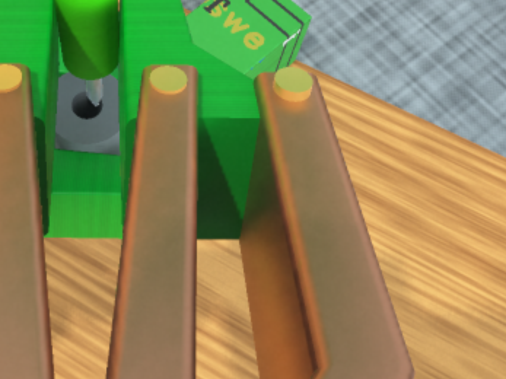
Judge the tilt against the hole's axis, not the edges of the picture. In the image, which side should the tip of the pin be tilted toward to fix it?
Left

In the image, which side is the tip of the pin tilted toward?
Right

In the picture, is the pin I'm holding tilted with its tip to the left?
No

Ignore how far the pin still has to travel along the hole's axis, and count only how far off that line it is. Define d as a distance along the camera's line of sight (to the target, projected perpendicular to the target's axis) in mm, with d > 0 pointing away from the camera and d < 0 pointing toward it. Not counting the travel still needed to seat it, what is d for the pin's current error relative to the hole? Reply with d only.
-1

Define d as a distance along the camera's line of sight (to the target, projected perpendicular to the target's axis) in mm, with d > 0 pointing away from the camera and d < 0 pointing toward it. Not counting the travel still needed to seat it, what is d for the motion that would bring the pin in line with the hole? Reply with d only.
1

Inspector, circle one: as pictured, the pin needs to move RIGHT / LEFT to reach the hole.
Left

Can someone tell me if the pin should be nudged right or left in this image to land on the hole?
It should be nudged left.
